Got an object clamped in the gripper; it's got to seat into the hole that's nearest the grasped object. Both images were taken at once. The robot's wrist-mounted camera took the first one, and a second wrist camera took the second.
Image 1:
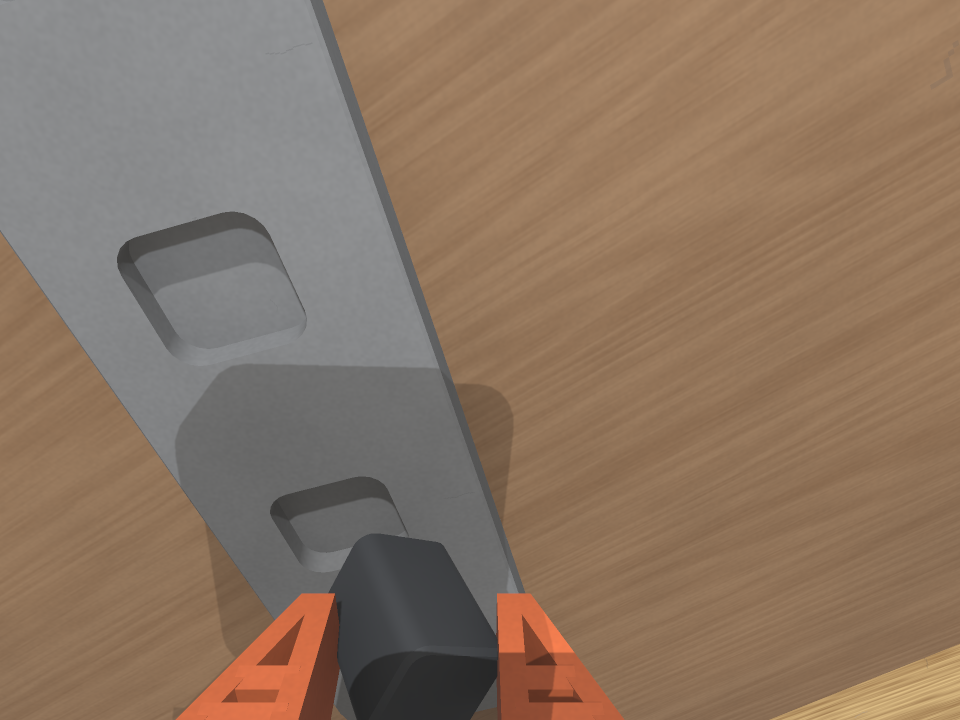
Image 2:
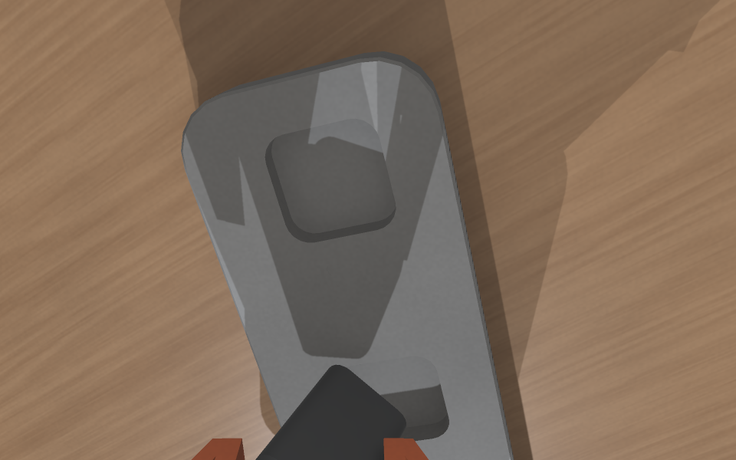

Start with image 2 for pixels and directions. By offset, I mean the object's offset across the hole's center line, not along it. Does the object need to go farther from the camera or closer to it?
Farther from the camera, by 2.8 mm.
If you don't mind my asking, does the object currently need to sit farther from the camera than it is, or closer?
farther
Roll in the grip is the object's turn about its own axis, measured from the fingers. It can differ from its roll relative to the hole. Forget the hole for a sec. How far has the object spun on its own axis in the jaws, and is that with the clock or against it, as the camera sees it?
31 degrees with the clock
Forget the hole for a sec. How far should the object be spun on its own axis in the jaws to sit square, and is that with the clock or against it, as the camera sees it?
31 degrees against the clock
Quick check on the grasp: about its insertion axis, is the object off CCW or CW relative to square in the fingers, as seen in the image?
CW
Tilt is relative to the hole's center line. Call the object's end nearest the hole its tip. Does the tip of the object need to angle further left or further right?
Further left
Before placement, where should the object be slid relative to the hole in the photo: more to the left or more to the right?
It should be slid more to the right.
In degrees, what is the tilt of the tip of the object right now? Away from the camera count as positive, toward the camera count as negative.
-6°
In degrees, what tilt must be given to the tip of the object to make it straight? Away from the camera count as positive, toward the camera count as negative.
+6°
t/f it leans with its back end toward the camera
false
